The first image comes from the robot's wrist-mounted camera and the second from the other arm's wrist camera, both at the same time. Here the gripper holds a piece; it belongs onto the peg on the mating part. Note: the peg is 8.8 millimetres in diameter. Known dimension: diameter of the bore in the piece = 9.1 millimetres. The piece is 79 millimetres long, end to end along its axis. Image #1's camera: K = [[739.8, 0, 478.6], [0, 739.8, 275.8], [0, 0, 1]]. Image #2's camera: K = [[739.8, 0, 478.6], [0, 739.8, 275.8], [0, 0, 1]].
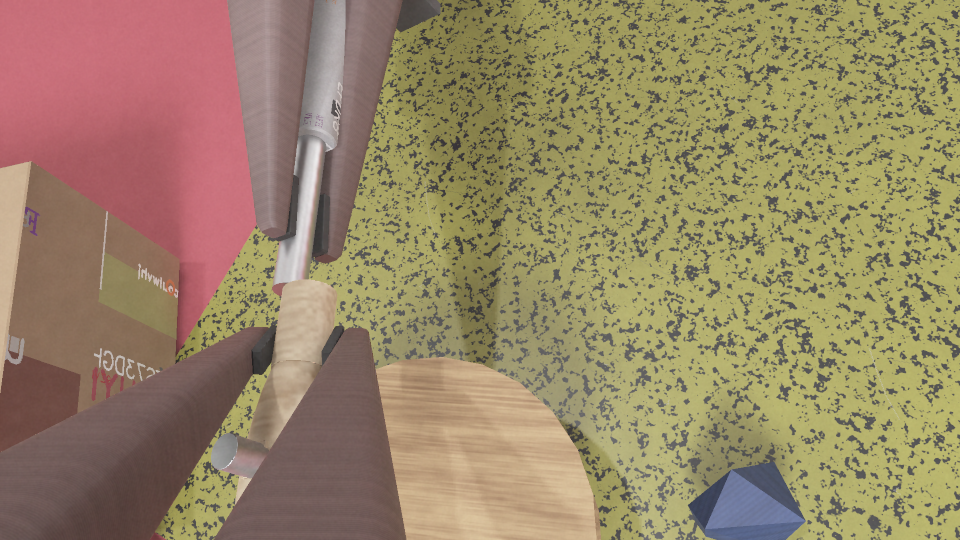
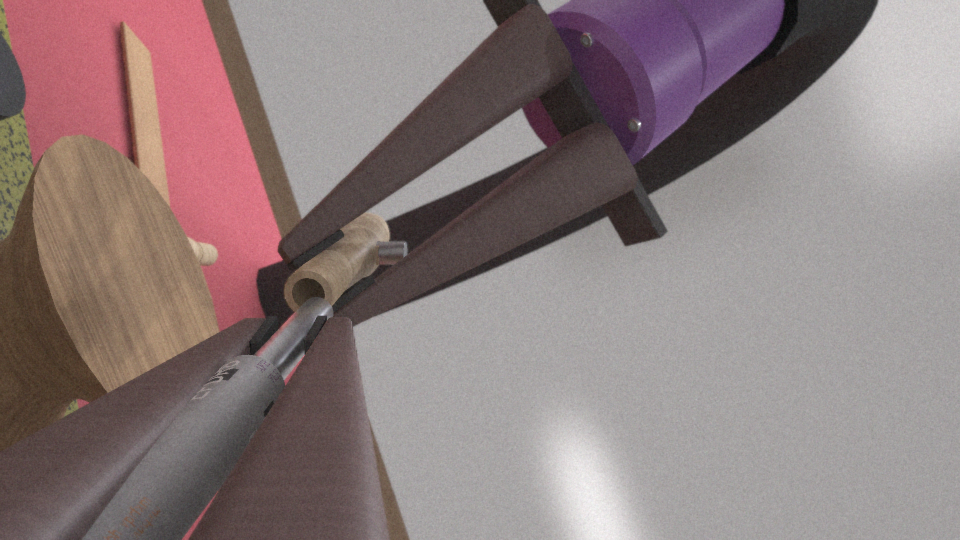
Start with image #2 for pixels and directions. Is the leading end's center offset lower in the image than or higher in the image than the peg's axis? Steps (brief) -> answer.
Leading end at [308, 294], peg at [317, 312]
Gap along the axis ≈ 0.5 mm
Pushed straight on, it lands at [307, 294]
Its miss has a component of 17.5 px up in the image
Scale that way ≈ 3.5 px/mm
Offset = 17.5 / 3.5 = 5.0 mm
=> Higher
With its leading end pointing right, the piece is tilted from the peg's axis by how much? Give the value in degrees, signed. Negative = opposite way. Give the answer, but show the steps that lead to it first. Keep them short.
Leading end at [308, 294]
50 mm back along its center line: [352, 249]
If it were straight, that would be at [352, 249]
The difference has a component of 0.0 px left
At about 2.92 px/mm, that's 0.0 / 2.92 = 0.0 mm
Its tail end leans asin(0.0 / 50) = 0° that way
=> 0
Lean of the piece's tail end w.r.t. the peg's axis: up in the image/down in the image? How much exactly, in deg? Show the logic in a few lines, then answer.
Leading end at [308, 294]
50 mm back along its center line: [352, 249]
If it were straight, that would be at [352, 249]
The difference has a component of 0.0 px down in the image
At about 2.88 px/mm, that's 0.0 / 2.88 = 0.0 mm
Its tail end leans asin(0.0 / 50) = 0° that way
=> 0 degrees
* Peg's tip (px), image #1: [289, 290]
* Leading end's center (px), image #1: [310, 291]
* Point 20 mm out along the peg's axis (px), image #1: [279, 362]
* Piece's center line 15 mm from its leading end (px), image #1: [303, 345]
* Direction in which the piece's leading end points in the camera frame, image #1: [0.01, -0.88, 0.48]
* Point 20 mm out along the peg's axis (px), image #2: [336, 290]
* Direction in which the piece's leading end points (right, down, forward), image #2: [-0.08, 0.28, -0.96]
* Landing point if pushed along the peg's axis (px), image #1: [310, 289]
